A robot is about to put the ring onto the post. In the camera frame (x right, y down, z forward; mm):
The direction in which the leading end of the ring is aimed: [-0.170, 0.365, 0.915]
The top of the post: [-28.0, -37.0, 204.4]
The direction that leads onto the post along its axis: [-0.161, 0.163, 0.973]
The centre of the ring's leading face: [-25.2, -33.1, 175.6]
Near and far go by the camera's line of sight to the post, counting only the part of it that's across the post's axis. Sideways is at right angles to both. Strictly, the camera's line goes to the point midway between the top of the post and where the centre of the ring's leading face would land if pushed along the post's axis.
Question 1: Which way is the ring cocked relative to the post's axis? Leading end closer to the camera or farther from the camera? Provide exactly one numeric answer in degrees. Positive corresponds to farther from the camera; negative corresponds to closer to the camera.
-12.1

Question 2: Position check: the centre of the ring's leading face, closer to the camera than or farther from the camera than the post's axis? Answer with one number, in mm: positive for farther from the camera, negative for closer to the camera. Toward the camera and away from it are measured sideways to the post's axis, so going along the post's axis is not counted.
-8.7

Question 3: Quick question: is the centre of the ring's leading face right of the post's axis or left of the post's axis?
left

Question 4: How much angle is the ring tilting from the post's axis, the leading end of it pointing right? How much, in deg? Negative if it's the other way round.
-0.2
